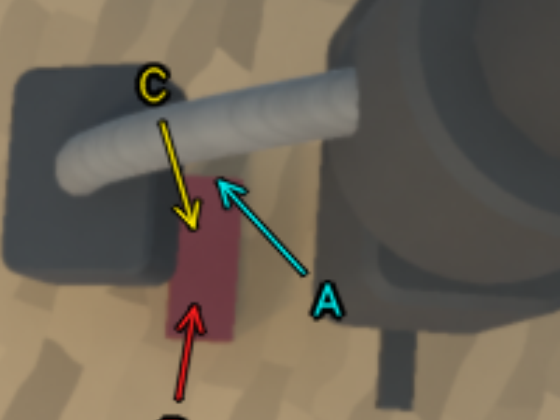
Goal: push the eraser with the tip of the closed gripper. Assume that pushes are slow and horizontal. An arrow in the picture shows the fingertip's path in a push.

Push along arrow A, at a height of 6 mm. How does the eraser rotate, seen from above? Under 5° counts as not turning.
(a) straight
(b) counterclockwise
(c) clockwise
b
